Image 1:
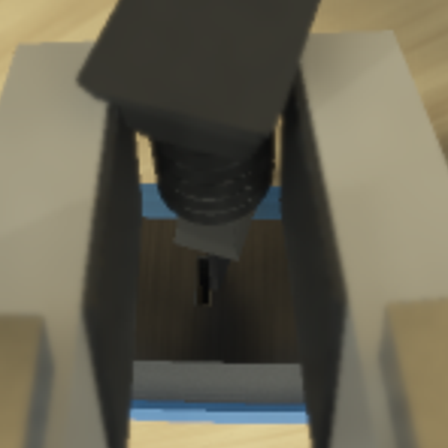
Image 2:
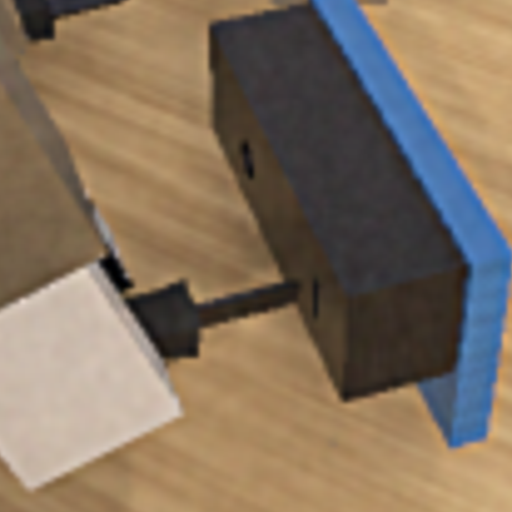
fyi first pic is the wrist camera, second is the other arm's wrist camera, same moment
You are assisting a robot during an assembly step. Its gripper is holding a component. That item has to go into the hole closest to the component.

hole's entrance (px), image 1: (203, 280)
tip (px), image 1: (222, 274)
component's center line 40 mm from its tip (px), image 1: (208, 73)
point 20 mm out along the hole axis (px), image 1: (199, 198)
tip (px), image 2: (298, 290)
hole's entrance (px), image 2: (315, 299)
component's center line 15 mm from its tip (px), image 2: (187, 319)
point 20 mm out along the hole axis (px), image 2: (165, 337)
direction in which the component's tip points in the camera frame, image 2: [0.94, -0.20, 0.26]
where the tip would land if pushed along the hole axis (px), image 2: (309, 288)
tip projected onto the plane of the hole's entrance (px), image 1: (222, 279)
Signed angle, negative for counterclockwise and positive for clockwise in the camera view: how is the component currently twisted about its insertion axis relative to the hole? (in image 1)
16.6°
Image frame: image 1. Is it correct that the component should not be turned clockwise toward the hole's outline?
Yes
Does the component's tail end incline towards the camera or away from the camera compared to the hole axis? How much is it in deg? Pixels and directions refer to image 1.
towards, 0.6°
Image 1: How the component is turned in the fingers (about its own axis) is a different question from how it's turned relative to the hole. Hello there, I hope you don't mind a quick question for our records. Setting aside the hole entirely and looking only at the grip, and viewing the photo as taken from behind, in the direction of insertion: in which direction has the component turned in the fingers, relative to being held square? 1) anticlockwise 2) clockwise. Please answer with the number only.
2
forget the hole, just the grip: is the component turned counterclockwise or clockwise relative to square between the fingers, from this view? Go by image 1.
clockwise
